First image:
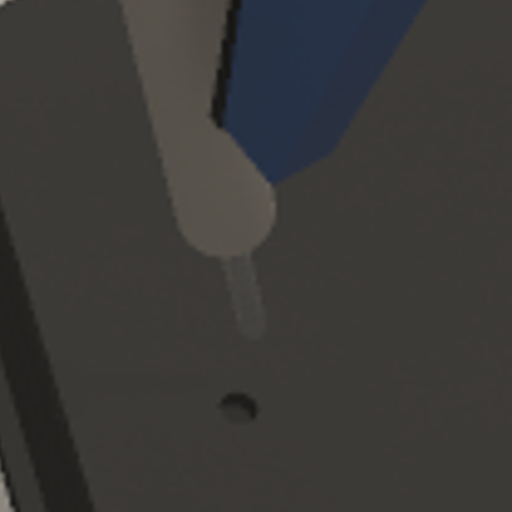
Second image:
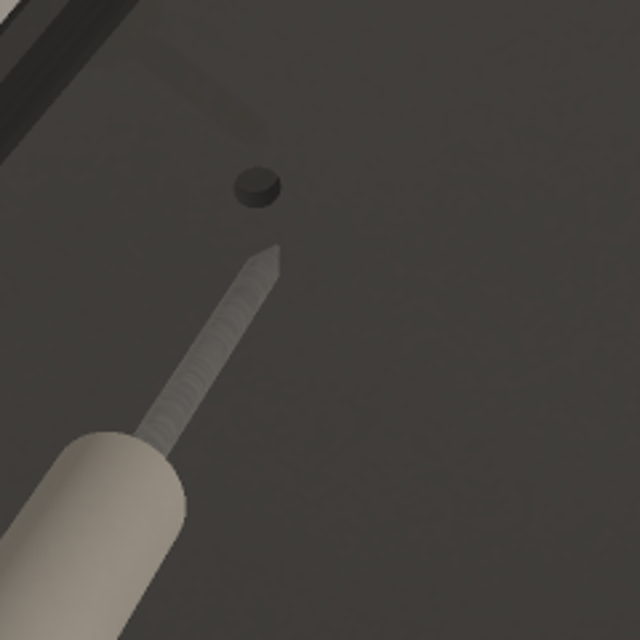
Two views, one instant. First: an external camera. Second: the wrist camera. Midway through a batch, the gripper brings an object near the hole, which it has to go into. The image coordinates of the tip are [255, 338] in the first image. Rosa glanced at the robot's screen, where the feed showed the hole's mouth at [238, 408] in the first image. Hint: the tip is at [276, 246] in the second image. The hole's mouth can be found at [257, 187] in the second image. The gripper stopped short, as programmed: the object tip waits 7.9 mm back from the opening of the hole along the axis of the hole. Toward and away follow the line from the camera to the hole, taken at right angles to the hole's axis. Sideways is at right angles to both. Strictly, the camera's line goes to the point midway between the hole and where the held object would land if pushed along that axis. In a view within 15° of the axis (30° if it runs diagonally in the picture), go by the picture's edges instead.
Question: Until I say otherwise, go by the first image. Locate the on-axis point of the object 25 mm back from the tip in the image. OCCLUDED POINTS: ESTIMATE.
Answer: [227, 216]
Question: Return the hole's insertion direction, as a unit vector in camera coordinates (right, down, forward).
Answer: [-0.02, 0.53, 0.85]
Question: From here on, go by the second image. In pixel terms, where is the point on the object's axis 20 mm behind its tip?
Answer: [158, 432]
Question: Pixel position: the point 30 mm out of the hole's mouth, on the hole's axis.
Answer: [297, 516]
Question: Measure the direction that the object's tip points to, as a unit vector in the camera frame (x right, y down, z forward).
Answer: [0.24, -0.25, 0.94]
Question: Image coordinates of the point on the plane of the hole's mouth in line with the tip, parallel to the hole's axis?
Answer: [267, 173]
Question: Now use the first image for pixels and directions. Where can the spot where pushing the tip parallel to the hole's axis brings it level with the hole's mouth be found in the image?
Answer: [232, 396]
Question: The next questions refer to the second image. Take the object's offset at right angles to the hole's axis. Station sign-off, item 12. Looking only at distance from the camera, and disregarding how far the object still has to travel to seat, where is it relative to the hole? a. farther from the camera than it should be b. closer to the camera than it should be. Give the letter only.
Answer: b
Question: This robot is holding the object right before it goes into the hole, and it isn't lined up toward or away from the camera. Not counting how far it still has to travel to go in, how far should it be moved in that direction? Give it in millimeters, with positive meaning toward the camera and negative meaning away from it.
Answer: -0.9 mm
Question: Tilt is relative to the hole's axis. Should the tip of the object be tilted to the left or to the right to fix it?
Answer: The tip should be tilted to the left.
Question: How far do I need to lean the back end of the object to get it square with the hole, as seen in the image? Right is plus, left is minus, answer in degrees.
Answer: 20.2°
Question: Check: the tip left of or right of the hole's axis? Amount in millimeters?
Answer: 0.7 mm right
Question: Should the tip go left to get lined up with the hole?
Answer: yes
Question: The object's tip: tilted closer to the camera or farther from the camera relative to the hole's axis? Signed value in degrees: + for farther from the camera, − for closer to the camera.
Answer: 7.8
